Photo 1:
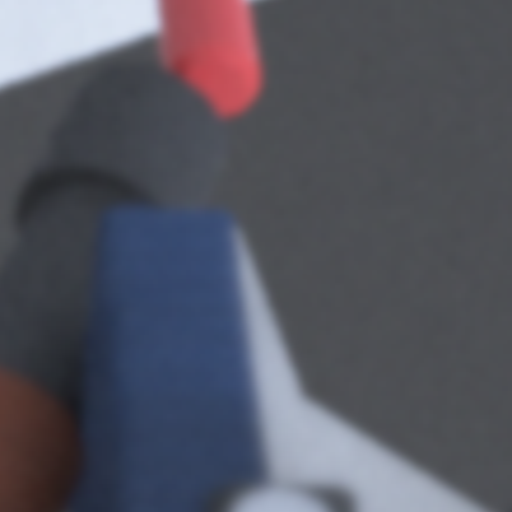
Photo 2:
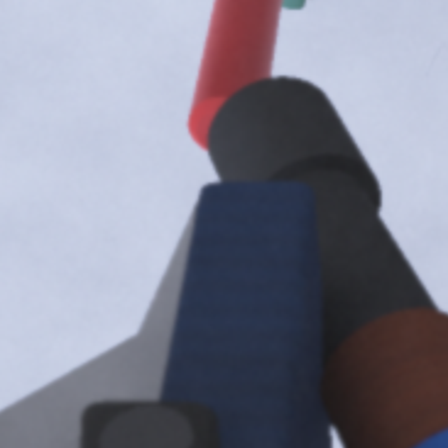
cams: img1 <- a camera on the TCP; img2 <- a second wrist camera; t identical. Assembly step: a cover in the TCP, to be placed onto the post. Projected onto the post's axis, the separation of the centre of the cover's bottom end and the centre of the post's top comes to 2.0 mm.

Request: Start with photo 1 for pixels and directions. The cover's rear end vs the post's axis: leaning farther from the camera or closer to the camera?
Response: closer

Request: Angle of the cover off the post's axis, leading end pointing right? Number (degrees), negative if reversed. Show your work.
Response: Leading end at [150, 127]
20 mm back along its center line: [48, 328]
If it were straight, that would be at [173, 347]
The difference has a component of 122.3 px left
At about 16.91 px/mm, that's 122.3 / 16.91 = 7.2 mm
Its rear end leans asin(7.2 / 20) = 21° that way, so its leading end points right
Final answer: +21

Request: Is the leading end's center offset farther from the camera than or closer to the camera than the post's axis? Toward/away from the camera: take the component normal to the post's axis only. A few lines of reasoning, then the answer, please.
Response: Photo 1: leading end at [150, 127], post at [213, 89]
Photo 2: leading end at [271, 131], post at [224, 133]
Let g be the gap along the axis, d the offset away from photo 1's camera, and s the offset to the right in photo 1
s ≈ -4.4 mm
In photo 1 it looks 1.8 mm out along the axis: 0.64 g + 0.77 d + 0.02 s = 1.8
In photo 2 it looks -0.9 mm out along the axis: 0.61 g - 0.72 d + 0.34 s = -0.9
Solving: g = 2.0 mm, d = 0.8 mm
Final answer: farther
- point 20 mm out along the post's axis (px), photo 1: [244, 303]
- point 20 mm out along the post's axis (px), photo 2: [194, 298]
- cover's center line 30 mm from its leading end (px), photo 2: [403, 382]
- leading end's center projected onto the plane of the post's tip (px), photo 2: [273, 116]
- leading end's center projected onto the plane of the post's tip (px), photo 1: [148, 107]

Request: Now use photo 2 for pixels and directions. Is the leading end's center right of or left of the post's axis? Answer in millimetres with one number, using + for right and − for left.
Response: +3.7

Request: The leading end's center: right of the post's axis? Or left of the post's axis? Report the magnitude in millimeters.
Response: right, 3.7 mm
